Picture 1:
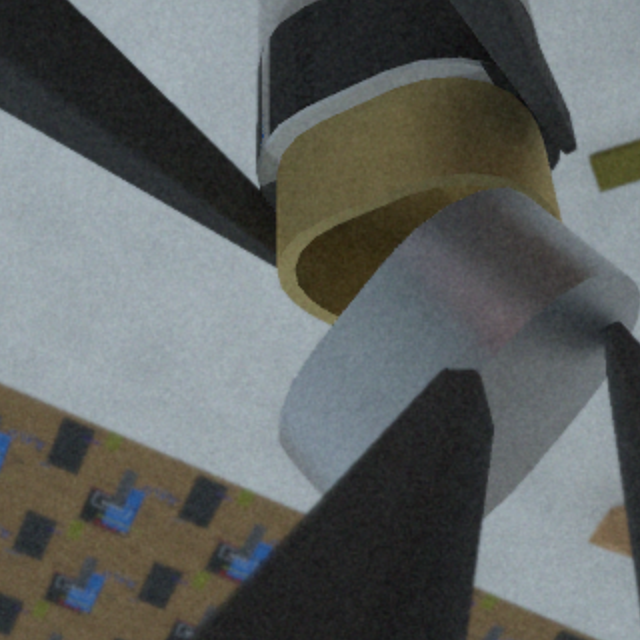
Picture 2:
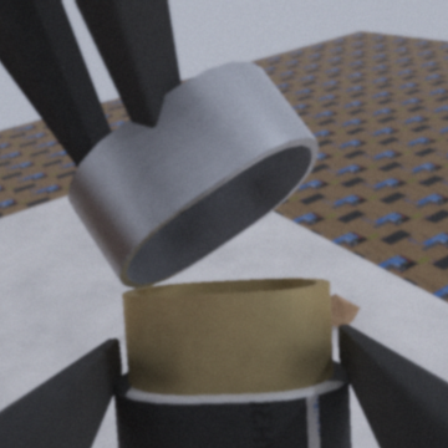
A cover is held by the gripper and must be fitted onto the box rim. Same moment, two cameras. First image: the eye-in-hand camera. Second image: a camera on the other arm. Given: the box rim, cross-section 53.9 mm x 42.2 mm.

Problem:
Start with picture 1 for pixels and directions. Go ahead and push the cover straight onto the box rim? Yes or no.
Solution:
No. Tilt the cover's back end 35 deg left and 2 deg away from the camera, pivoting on its leading end. Turn it 5 deg clockwise, as seen from its back end. Move the cover 2 mm right and 3 mm away from the camera. Then guide it straight on.
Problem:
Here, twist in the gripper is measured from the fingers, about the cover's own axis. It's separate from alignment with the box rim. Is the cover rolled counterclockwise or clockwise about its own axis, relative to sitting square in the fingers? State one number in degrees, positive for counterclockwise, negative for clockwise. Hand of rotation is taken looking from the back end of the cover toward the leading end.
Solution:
23
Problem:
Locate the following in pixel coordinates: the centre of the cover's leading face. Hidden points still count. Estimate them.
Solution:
(420, 332)
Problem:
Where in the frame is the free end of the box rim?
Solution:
(423, 261)
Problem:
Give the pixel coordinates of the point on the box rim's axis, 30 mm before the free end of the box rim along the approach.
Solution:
(439, 405)
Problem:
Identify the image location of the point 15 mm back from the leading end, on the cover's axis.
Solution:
(478, 387)
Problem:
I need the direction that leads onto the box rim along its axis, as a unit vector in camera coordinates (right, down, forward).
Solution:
[-0.15, -0.80, 0.58]
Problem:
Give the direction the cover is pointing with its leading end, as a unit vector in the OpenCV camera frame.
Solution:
[-0.68, -0.58, 0.45]
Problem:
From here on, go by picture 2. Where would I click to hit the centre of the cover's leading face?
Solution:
(221, 219)
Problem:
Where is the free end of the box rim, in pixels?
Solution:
(225, 286)
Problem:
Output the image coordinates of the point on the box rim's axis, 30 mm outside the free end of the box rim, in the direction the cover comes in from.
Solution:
(219, 171)
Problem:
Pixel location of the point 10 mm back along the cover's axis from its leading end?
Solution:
(200, 189)
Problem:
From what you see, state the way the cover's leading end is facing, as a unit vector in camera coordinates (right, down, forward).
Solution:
[0.55, 0.81, -0.19]
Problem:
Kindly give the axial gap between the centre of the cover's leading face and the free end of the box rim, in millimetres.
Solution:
17
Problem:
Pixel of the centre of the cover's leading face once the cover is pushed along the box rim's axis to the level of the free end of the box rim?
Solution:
(225, 287)
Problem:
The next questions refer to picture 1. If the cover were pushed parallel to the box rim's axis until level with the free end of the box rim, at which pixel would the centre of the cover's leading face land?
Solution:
(412, 251)
